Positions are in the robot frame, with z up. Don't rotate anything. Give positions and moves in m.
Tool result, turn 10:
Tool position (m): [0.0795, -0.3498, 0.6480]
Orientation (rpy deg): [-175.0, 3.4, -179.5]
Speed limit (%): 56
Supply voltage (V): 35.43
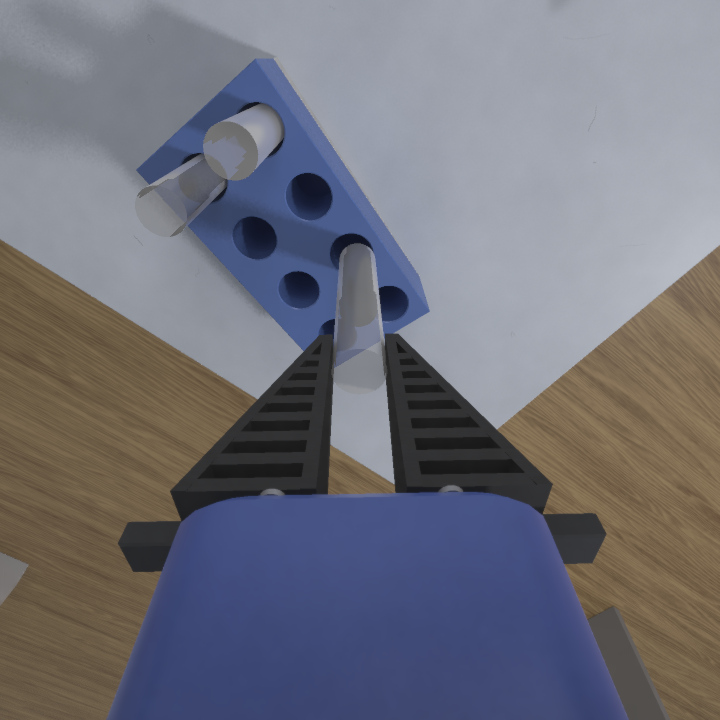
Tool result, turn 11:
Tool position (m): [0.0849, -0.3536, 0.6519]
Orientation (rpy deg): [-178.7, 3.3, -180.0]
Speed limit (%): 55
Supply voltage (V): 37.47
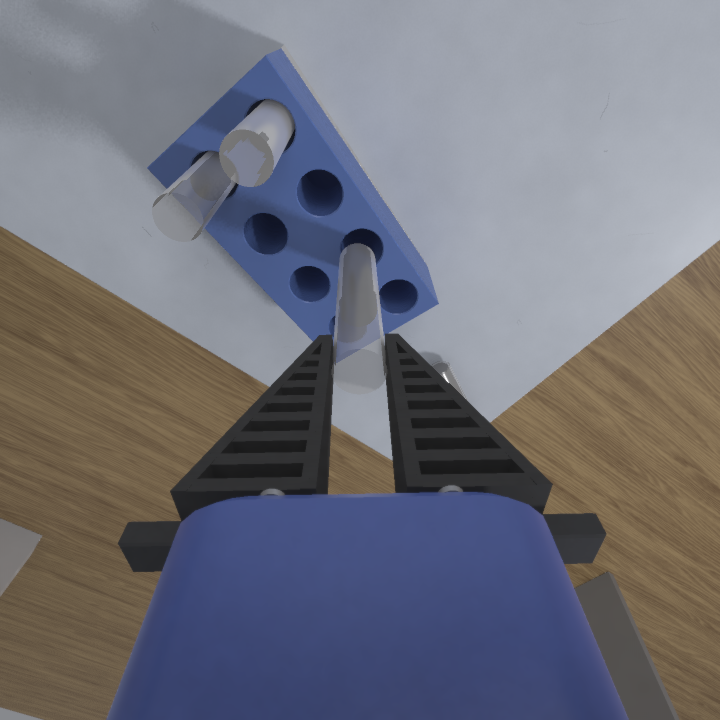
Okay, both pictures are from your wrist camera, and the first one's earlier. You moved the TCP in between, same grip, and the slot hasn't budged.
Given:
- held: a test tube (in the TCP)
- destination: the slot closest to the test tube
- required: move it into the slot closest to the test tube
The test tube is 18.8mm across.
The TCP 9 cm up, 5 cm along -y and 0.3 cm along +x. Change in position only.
[0.0030, -0.0500, 0.0900]

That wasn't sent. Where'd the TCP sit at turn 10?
[0.0795, -0.3498, 0.6480]
